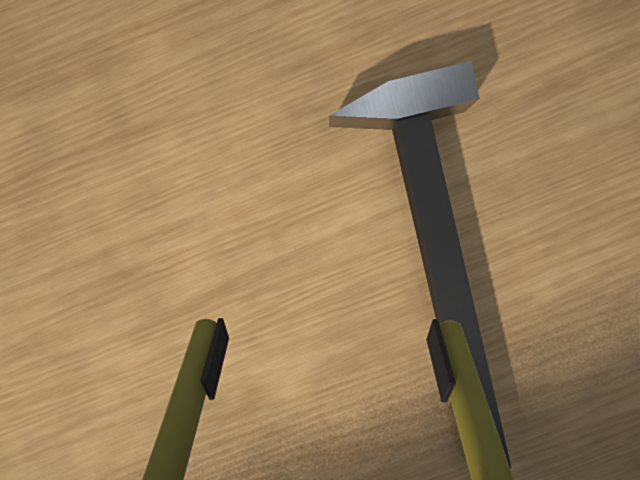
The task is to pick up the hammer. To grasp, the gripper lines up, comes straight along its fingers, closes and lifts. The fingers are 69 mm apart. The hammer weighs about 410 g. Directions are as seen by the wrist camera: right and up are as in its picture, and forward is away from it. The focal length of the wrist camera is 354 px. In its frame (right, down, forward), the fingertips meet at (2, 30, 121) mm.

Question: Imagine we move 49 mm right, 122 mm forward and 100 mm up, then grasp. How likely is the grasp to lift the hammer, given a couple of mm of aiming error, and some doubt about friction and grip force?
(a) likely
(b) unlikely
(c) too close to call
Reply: a

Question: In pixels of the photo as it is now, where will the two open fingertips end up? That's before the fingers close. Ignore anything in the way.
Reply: (345, 137) and (446, 137)

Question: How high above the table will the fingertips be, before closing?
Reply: 9 mm

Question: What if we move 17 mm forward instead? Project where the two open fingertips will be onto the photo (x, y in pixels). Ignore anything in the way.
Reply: (238, 316) and (415, 317)

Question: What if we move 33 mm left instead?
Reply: (131, 327) and (332, 328)

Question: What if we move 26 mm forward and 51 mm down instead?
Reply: (243, 434) and (409, 436)

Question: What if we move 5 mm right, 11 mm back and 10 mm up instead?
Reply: (231, 303) and (454, 304)

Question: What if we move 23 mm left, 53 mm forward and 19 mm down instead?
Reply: (208, 340) and (348, 341)

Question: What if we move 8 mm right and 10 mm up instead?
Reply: (249, 298) and (451, 298)

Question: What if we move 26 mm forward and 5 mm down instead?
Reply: (243, 325) and (409, 326)

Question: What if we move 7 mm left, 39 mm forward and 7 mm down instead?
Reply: (234, 321) and (387, 322)
